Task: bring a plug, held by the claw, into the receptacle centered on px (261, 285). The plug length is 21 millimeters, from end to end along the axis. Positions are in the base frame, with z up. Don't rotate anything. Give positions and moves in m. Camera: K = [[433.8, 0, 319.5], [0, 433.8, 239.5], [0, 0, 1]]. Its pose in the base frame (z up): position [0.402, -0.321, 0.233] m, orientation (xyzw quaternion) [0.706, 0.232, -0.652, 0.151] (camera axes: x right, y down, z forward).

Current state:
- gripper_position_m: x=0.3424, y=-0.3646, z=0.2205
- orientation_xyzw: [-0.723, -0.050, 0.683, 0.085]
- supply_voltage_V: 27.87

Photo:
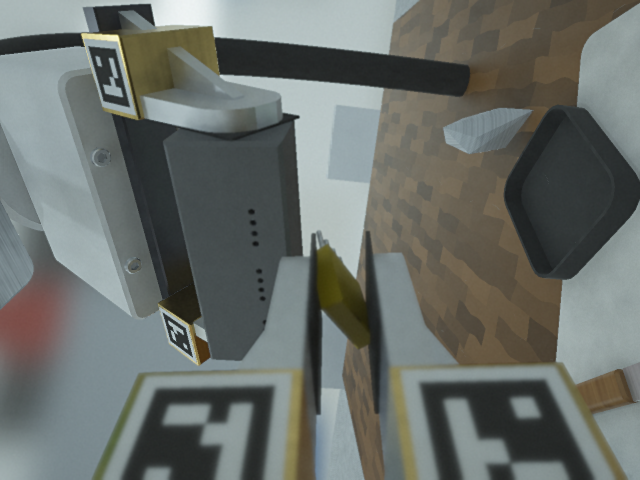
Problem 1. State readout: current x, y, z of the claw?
x=0.3424, y=-0.3646, z=0.2205

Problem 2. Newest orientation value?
[-0.723, -0.050, 0.683, 0.085]
